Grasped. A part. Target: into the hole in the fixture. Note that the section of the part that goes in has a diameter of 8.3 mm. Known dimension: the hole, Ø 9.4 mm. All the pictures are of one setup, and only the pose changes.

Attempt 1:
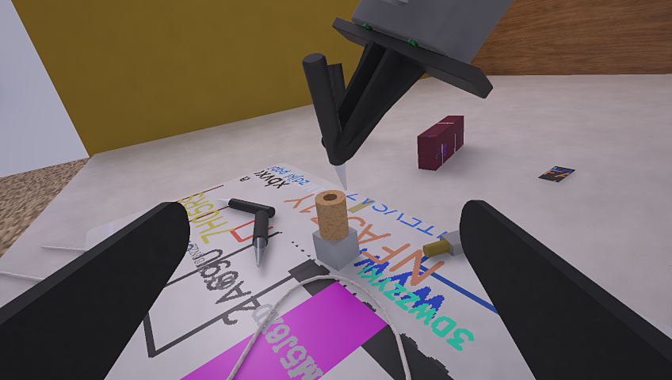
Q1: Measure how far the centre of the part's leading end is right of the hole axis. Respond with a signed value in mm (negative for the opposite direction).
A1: 10.6
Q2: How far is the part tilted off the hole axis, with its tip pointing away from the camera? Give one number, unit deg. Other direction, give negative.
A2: 19
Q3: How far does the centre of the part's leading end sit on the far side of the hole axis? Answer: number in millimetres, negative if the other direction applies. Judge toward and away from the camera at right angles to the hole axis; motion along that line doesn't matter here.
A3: -5.1
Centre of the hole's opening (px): (330, 197)
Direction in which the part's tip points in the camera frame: [0.18, 0.68, 0.71]

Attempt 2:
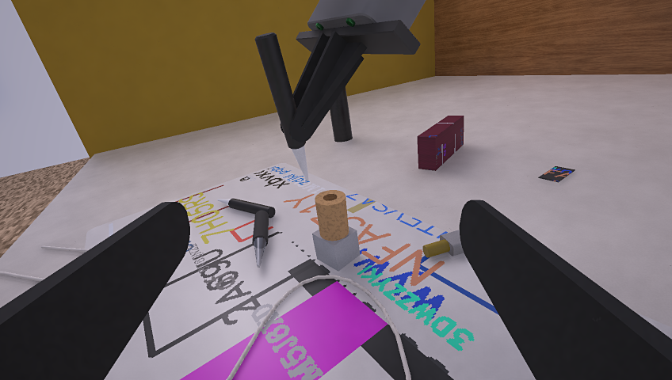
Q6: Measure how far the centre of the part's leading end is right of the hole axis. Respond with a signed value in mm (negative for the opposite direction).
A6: -13.0
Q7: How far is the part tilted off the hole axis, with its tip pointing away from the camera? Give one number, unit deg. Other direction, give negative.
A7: 6
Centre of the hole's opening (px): (330, 197)
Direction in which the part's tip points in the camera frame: [0.19, 0.82, 0.55]

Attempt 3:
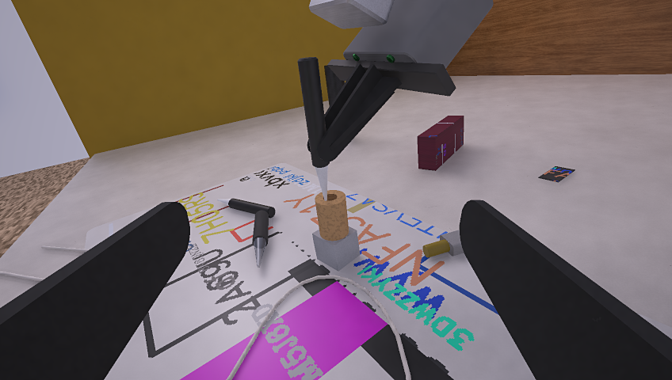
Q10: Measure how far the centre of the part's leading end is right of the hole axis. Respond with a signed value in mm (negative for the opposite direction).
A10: -3.1
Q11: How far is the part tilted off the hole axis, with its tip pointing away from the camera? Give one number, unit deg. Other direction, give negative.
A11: 0
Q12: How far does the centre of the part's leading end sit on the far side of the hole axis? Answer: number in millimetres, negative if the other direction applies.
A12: -4.0
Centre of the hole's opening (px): (330, 197)
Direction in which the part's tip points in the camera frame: [0.09, 0.89, 0.45]

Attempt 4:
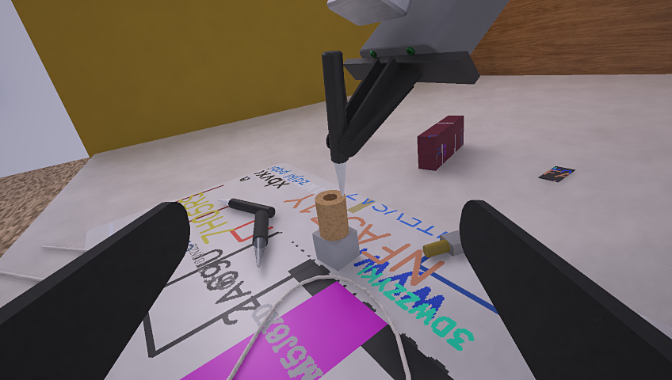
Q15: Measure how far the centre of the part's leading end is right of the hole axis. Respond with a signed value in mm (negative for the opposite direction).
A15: 8.2
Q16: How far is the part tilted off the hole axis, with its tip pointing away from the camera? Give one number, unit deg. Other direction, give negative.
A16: 3
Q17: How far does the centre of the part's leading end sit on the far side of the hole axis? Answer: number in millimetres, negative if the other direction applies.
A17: -4.2
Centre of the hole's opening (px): (330, 197)
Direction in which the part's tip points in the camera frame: [0.07, 0.87, 0.49]

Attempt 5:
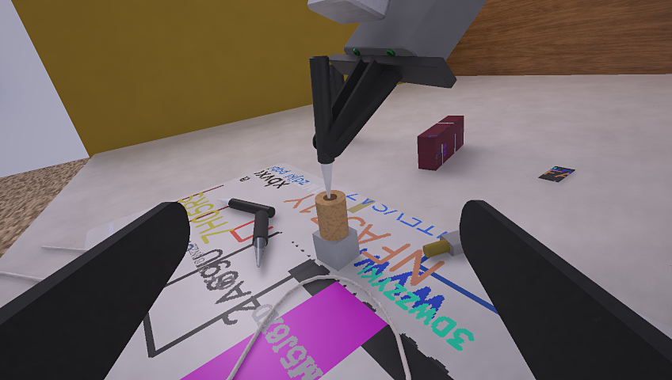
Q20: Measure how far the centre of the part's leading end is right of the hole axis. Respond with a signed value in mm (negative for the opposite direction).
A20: -0.8
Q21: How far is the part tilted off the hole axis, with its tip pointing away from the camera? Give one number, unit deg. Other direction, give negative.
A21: -3
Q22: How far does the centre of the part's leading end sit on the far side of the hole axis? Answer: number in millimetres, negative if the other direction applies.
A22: -1.2
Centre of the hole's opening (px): (330, 197)
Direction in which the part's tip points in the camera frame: [0.05, 0.91, 0.40]

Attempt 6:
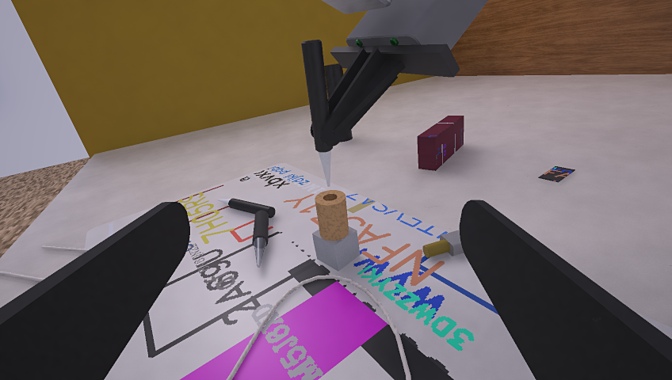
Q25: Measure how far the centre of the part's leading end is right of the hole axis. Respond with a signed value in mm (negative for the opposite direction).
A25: 0.0
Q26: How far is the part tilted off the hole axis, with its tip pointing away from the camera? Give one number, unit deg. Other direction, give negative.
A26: 0
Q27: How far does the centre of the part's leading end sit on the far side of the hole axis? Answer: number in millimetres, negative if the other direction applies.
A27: 0.0
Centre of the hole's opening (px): (330, 197)
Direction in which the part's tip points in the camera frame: [0.09, 0.89, 0.45]

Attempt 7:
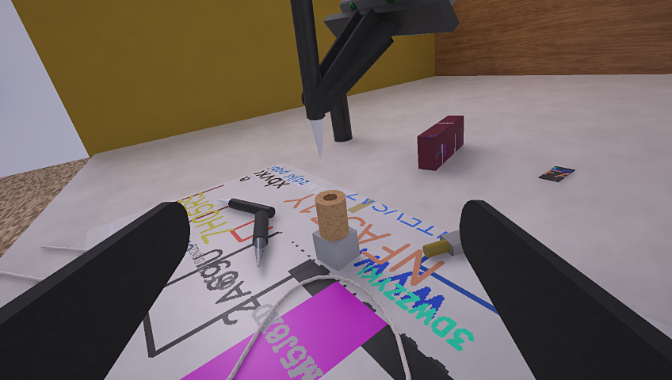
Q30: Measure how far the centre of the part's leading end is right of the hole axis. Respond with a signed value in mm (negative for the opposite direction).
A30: -2.5
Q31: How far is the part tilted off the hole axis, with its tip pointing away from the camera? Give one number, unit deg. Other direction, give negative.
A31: 0
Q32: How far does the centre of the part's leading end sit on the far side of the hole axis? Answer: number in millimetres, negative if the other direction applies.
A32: -1.1
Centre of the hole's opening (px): (330, 197)
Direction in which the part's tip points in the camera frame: [0.09, 0.89, 0.45]

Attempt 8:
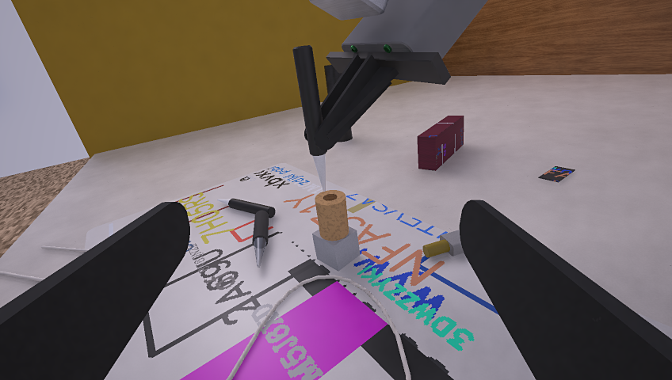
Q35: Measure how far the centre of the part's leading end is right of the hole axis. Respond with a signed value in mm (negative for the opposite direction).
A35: -3.2
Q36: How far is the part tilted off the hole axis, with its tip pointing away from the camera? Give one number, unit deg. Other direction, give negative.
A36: -5
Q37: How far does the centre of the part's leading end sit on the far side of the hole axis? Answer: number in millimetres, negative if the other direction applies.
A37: -1.6
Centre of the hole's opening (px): (330, 197)
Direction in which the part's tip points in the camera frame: [0.12, 0.92, 0.37]
